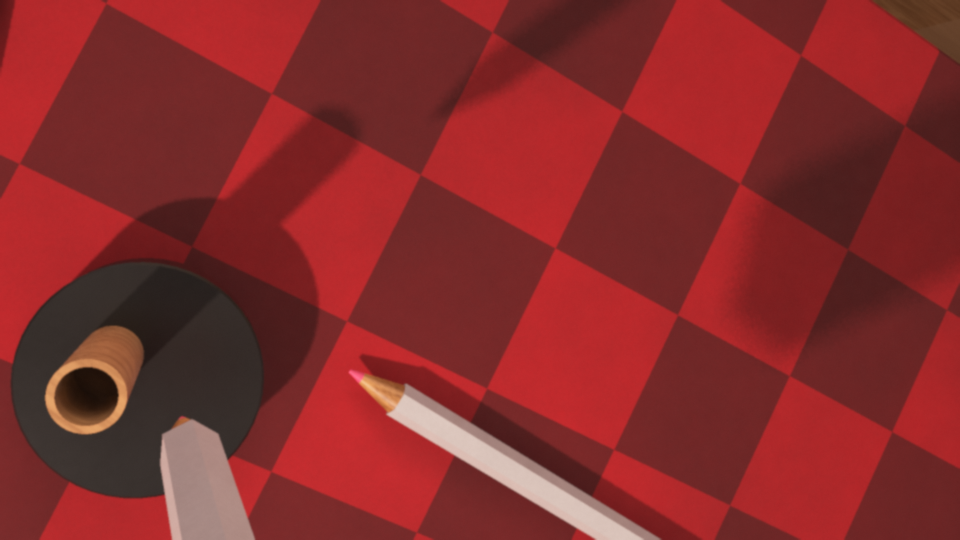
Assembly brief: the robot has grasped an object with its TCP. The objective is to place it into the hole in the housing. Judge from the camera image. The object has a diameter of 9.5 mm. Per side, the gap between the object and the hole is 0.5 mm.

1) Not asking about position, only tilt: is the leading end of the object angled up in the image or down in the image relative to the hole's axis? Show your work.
Leading end at (182, 419)
30 mm back along its center line: (198, 486)
If it were straight, that would be at (177, 465)
The difference has a component of 22.4 px down in the image
At about 7.05 px/mm, that's 22.4 / 7.05 = 3.2 mm
Its rear end leans asin(3.2 / 30) = 6° that way, so its leading end points up in the image
Answer: Up

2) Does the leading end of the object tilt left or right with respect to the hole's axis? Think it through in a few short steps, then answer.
Leading end at (182, 419)
30 mm back along its center line: (198, 486)
If it were straight, that would be at (177, 465)
The difference has a component of 20.7 px right
At about 7.54 px/mm, that's 20.7 / 7.54 = 2.7 mm
Its rear end leans asin(2.7 / 30) = 5° that way, so its leading end points left
Answer: Left

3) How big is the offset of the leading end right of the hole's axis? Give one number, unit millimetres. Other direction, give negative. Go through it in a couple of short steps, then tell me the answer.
Leading end at (182, 419), hole at (86, 396)
Gap along the axis ≈ 9.9 mm
Pushed straight in, it lands at (183, 407)
Its miss has a component of 96.2 px right
Scale that way ≈ 6.01 px/mm
Offset = 96.2 / 6.01 = 16.0 mm
Answer: +16.0

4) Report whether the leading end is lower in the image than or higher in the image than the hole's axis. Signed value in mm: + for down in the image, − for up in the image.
+2.9

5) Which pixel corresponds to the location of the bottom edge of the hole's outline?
(87, 426)

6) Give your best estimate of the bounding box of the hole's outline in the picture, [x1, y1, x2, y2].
[54, 366, 118, 426]
